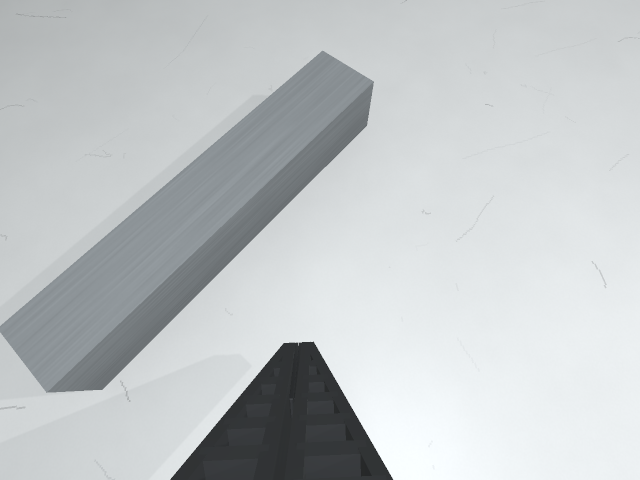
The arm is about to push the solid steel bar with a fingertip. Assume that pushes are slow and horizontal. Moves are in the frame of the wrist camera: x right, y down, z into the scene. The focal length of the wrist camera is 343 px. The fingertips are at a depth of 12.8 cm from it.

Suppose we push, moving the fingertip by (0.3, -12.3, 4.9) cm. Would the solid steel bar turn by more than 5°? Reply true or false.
true
